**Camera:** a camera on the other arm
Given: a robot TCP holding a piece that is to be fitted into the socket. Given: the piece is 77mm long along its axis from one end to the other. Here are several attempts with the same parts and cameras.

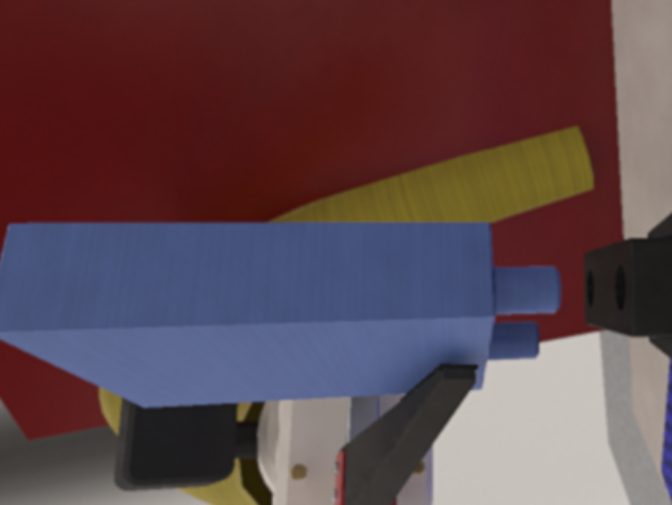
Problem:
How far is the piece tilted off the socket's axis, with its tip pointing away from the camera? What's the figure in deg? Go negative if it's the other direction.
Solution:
+1.5
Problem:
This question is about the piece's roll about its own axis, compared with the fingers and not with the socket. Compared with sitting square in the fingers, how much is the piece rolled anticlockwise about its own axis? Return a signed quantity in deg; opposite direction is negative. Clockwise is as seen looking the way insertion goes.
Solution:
+2.8
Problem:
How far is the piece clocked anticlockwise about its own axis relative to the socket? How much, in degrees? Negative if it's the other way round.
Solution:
+20.9
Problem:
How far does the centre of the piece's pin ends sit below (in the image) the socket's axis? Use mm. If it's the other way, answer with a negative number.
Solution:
+5.5
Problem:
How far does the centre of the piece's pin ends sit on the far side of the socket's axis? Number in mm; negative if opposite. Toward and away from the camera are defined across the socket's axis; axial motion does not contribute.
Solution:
-6.3

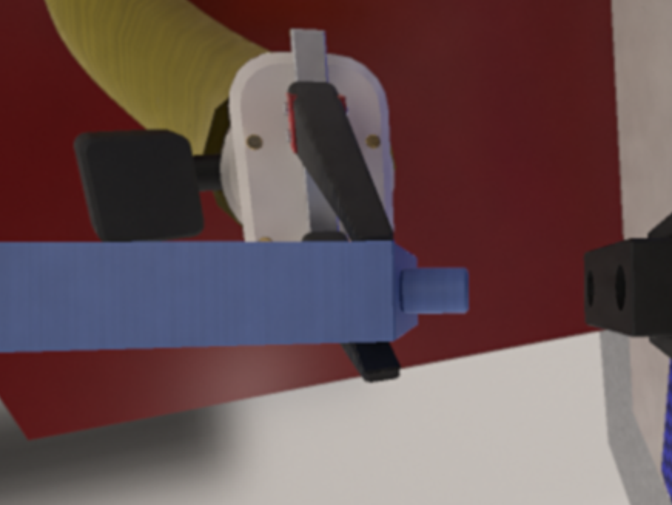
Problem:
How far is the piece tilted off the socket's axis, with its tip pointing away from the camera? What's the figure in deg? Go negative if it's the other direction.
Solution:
-0.2
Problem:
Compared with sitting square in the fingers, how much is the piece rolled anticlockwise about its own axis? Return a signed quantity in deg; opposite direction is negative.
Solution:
+18.5
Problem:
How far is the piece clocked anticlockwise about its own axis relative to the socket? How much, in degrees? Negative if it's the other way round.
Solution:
0.0
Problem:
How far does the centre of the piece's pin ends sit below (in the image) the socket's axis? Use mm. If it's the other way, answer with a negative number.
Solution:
0.0
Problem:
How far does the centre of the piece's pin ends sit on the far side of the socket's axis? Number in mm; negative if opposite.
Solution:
0.0

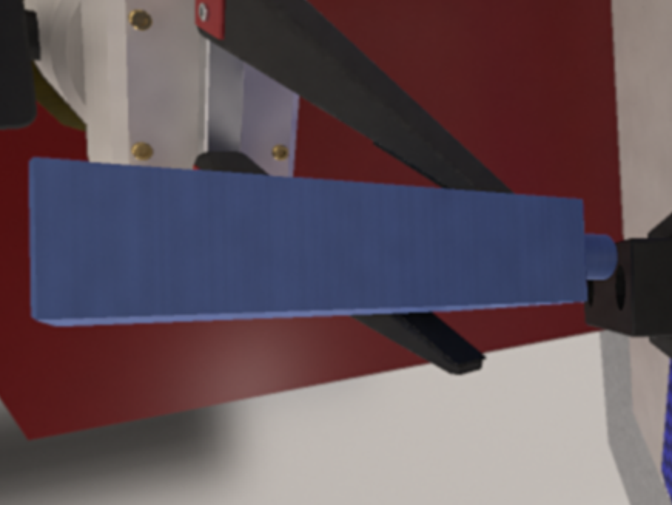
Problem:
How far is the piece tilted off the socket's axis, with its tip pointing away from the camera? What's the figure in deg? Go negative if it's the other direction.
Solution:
+26.2
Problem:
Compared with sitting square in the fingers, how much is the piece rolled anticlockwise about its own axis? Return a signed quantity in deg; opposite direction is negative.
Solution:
+30.8
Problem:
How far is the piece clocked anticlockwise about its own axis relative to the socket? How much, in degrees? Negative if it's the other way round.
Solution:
+2.7
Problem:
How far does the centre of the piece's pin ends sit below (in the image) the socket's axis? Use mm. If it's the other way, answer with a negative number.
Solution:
-4.8
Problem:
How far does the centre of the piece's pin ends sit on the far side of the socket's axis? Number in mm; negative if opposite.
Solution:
-4.9

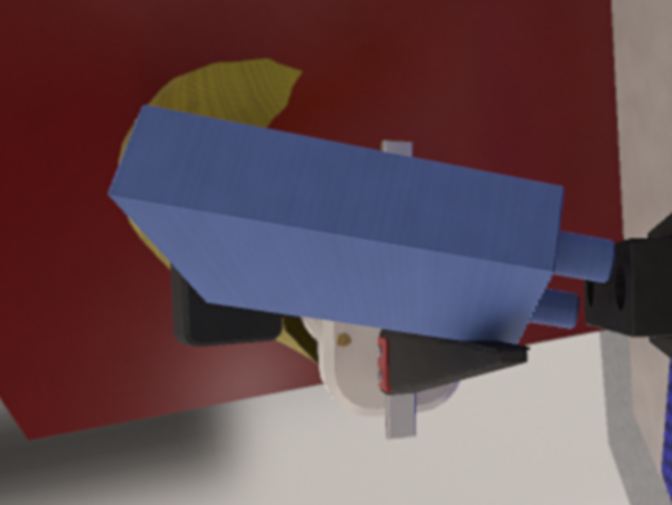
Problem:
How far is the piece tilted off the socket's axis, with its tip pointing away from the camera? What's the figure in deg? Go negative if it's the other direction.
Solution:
+0.4
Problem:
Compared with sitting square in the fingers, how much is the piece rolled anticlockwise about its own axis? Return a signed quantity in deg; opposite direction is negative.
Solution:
+19.6
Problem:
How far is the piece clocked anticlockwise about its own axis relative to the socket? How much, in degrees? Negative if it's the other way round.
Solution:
+19.6
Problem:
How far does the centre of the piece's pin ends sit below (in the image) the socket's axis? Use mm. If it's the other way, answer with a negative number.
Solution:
+0.2
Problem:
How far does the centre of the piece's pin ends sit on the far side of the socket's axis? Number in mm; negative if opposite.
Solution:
0.0

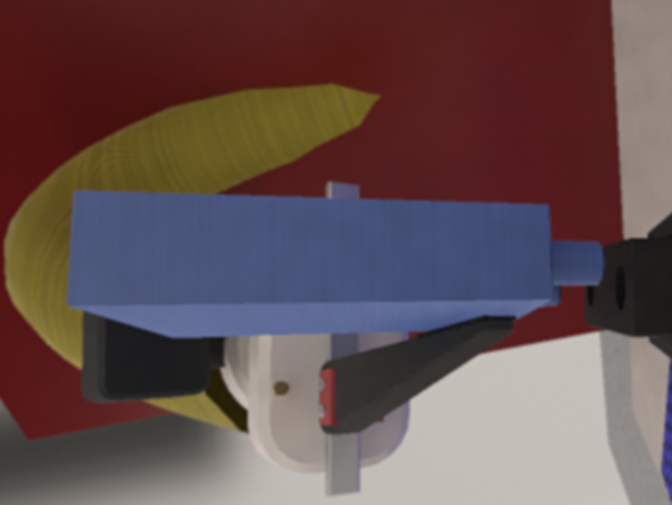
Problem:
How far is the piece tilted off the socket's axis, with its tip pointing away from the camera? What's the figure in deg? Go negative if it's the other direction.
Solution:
+7.4
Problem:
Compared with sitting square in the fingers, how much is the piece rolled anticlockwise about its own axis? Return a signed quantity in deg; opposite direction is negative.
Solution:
0.0
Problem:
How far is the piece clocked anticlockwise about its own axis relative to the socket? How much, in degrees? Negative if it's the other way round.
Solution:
+8.6
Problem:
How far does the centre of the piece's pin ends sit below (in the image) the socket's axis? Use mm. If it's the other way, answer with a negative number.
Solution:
-2.2
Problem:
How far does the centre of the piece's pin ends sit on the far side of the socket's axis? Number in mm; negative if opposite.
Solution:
+0.1

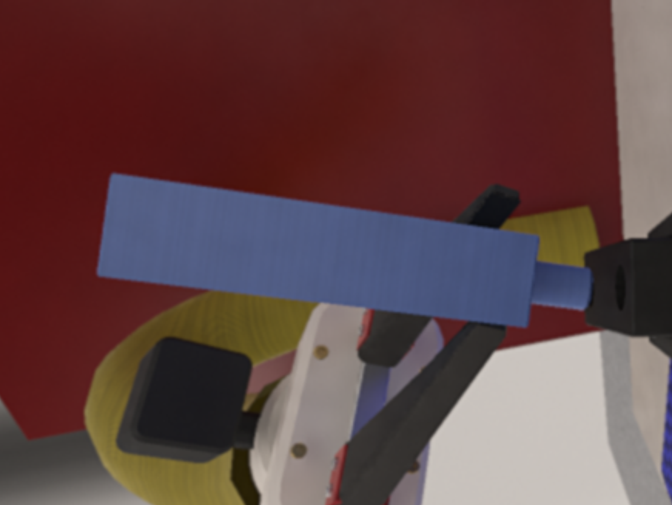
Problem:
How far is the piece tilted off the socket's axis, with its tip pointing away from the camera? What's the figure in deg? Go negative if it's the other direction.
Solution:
+0.5
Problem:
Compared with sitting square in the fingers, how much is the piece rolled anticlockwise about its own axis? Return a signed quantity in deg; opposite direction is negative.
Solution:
-27.4
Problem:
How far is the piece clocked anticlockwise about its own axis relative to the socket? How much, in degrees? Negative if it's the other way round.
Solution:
-1.2
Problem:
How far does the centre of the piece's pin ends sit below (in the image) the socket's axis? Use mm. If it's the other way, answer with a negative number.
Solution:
-0.1
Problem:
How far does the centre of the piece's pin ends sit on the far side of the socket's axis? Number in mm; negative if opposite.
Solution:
+4.6

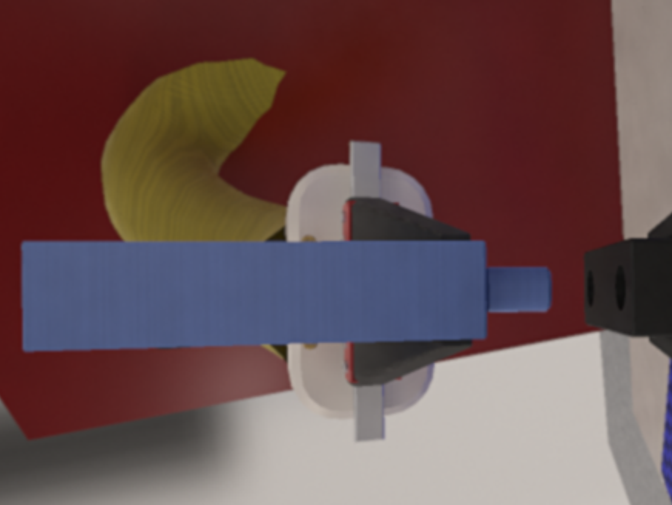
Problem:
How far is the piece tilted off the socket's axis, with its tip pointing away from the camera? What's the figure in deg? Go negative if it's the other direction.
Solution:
0.0
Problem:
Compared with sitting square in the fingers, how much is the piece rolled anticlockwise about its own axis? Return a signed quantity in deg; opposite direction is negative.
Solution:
0.0
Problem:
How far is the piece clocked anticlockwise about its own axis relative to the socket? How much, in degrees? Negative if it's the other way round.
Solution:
0.0
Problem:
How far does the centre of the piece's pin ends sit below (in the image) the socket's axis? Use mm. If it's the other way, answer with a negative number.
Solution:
0.0
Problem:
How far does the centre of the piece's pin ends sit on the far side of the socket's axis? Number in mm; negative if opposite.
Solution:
0.0

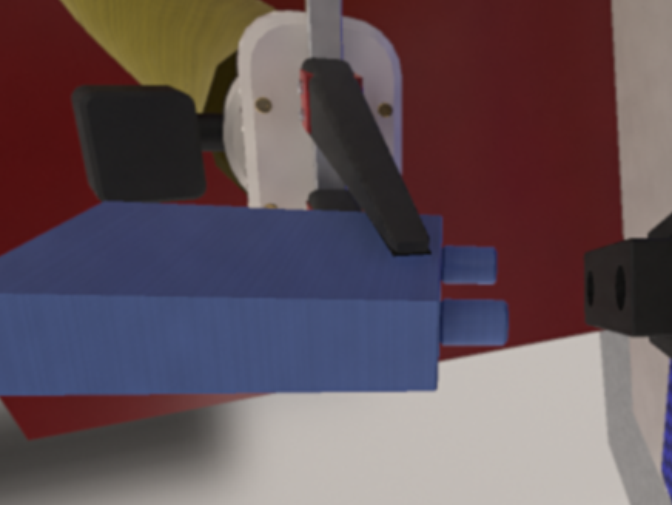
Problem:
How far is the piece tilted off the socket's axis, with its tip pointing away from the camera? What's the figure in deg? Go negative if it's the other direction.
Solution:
+1.8
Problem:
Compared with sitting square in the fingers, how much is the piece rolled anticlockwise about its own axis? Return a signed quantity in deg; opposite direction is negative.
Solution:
0.0
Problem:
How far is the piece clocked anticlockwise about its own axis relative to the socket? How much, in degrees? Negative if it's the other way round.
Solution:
-21.5
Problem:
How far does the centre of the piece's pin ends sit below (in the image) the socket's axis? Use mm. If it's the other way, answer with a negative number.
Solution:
+0.3
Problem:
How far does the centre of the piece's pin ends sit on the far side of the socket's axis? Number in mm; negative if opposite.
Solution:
-2.6
